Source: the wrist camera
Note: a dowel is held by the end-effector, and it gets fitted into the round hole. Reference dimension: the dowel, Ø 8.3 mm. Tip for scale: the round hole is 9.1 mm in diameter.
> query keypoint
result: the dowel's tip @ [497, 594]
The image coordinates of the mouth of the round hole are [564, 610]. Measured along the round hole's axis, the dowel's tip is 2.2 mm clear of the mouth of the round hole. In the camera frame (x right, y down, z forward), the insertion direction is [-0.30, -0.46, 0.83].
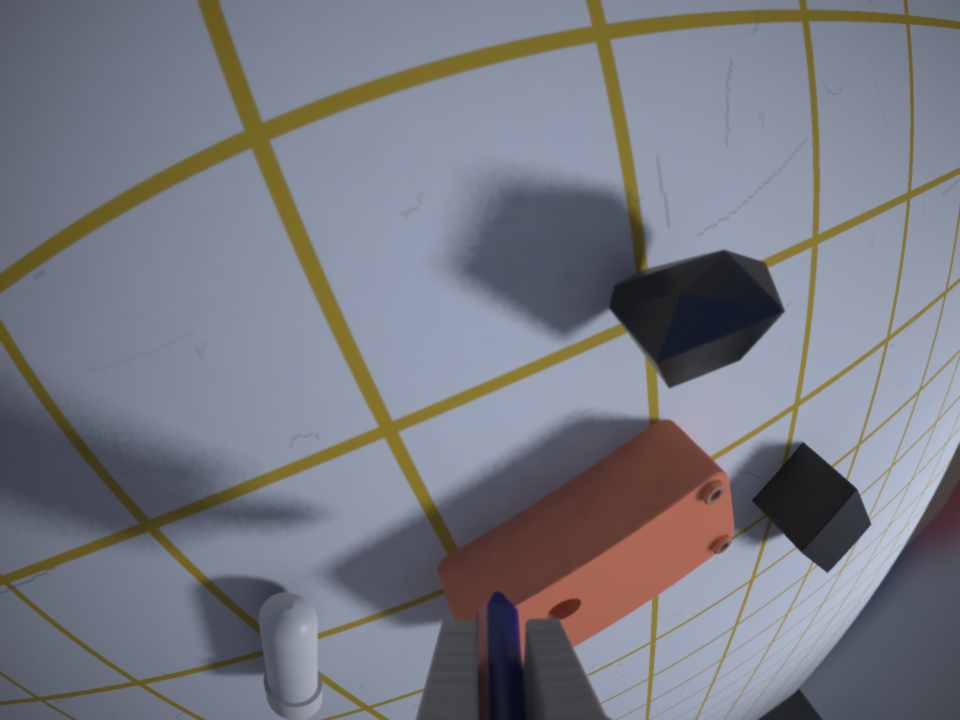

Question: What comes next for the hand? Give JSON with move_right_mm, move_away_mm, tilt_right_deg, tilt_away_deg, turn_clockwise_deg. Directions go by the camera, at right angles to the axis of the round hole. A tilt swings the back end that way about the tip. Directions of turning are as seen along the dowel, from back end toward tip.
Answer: {"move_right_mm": 11.5, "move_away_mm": 24.2, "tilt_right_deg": 17, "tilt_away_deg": 6, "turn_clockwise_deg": 0}
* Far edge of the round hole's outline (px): [567, 617]
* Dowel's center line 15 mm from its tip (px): [499, 659]
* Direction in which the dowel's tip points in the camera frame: [0.00, -0.48, 0.88]
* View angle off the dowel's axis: 56 degrees
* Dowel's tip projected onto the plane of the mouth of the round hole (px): [493, 586]
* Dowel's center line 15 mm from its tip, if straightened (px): [524, 655]
